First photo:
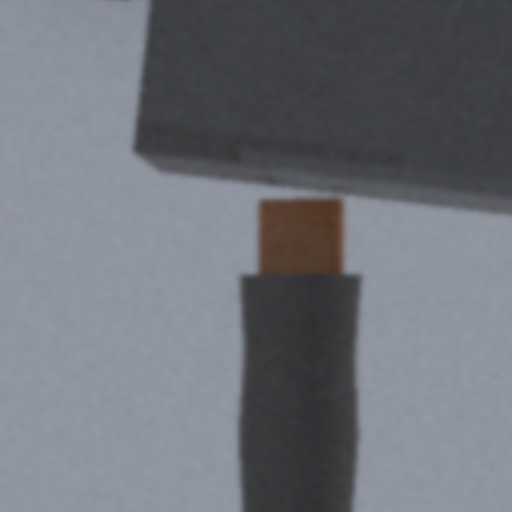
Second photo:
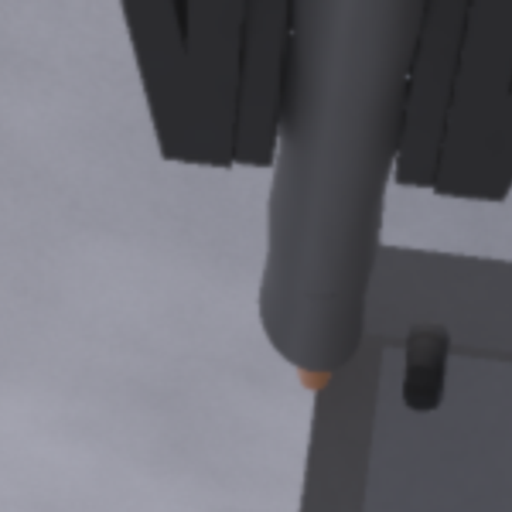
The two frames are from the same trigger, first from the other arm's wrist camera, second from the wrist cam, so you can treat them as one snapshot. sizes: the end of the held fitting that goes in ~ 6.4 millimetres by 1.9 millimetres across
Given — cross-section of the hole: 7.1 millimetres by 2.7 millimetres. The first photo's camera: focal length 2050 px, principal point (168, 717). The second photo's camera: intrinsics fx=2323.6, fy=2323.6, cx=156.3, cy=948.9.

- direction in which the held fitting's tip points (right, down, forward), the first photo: [0.00, -0.98, -0.19]
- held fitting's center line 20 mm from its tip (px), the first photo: (297, 490)
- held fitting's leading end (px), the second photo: (305, 350)
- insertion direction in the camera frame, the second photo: [-0.02, 0.36, 0.93]
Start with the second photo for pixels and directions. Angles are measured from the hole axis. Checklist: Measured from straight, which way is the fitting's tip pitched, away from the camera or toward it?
The tip is pitched 6.9° away from the camera.
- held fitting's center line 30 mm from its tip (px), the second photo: (345, 80)
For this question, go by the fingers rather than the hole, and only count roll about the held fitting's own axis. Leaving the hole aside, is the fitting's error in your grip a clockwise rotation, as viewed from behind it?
No
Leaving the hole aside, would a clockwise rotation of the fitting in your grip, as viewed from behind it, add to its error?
No
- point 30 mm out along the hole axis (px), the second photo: (495, 44)
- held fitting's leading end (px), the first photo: (301, 198)
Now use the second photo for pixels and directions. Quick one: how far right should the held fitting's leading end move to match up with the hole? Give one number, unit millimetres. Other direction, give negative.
8
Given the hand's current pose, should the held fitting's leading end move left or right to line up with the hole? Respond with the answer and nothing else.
right
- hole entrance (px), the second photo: (425, 365)
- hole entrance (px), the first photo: (293, 183)
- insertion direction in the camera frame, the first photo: [0.12, -0.97, -0.20]
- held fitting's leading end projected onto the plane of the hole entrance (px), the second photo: (304, 354)
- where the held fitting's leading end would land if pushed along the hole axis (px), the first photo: (302, 191)
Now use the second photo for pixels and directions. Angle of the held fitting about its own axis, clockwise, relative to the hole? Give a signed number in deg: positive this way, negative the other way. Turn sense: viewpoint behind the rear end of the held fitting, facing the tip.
-22.3
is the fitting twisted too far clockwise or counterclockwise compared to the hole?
counterclockwise
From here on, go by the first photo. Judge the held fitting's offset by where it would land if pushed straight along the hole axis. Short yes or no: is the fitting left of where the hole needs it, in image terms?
No
